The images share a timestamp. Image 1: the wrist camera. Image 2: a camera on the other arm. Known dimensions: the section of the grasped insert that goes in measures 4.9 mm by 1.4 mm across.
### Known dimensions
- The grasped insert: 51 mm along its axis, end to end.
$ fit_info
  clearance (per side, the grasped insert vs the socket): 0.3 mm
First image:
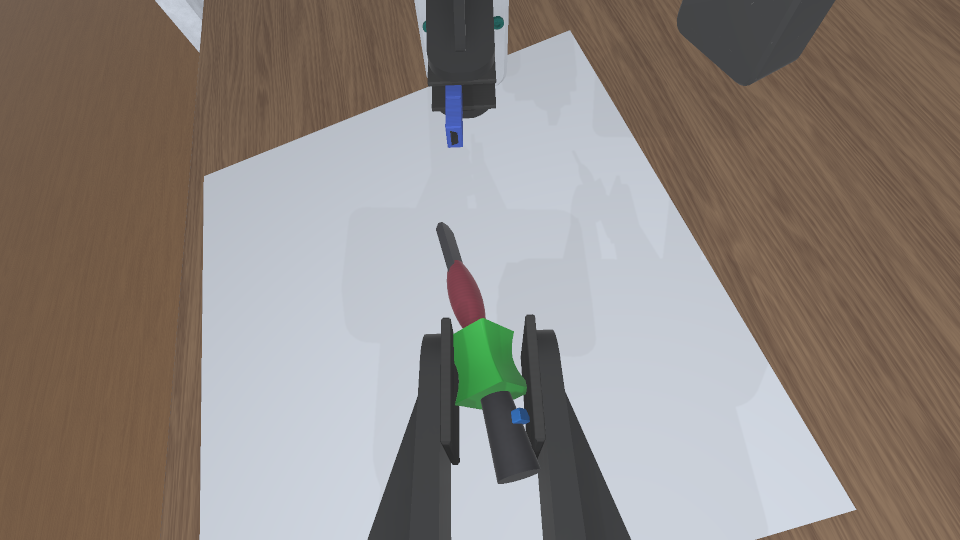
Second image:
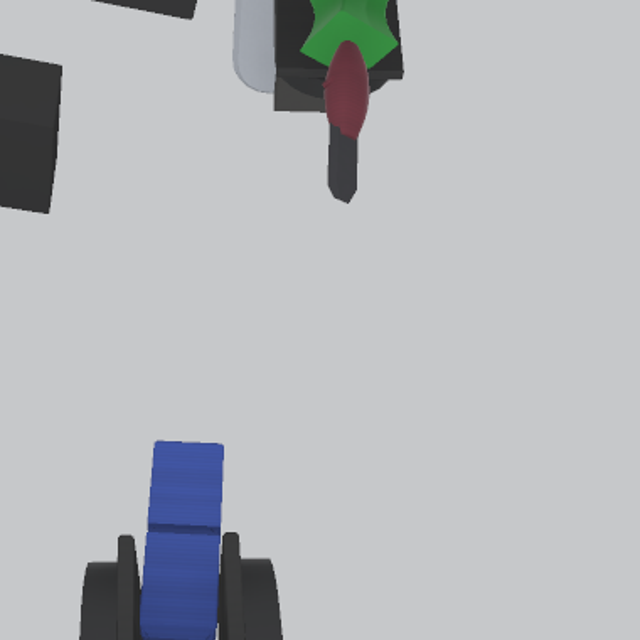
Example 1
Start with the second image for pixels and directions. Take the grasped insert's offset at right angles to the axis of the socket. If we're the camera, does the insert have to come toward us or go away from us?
toward us
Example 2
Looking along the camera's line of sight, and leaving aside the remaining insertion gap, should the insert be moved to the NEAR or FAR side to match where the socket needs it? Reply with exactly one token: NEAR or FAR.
NEAR
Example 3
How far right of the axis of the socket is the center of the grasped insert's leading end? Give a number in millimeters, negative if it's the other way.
20.0
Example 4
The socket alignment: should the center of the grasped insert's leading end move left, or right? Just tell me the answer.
left
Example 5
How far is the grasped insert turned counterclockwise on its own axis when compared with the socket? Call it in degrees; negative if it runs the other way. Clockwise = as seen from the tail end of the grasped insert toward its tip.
32
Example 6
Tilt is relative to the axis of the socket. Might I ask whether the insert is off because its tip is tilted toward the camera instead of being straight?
No
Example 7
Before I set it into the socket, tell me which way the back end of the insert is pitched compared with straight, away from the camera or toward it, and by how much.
Toward the camera by 14°
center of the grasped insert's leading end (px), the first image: (443, 224)
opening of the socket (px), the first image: (454, 138)
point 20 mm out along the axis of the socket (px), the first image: (454, 193)
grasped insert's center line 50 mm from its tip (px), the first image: (516, 467)
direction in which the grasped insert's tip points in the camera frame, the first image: [-0.26, -0.83, 0.49]
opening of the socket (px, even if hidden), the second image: (189, 449)
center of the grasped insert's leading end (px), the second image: (343, 199)
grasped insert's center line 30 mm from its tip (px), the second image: (349, 28)
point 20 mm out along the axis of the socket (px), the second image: (197, 319)
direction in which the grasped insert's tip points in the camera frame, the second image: [-0.08, 0.96, -0.25]
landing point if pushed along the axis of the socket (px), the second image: (354, 461)
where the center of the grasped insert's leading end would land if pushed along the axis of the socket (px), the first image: (444, 80)
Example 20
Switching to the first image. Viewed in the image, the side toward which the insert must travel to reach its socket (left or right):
Right
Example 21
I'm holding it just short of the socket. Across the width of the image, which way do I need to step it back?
To the right.
